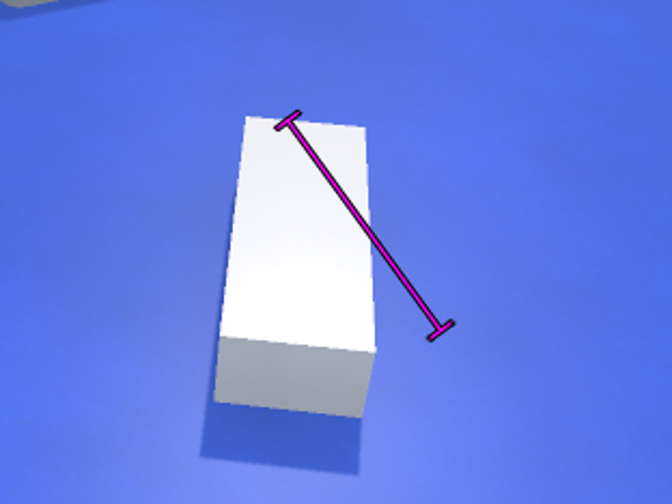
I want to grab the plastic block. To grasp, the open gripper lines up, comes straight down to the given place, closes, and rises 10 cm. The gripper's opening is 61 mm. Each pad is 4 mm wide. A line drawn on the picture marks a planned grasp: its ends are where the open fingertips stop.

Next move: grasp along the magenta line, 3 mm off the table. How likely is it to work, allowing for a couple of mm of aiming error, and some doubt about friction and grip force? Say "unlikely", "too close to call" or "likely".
unlikely
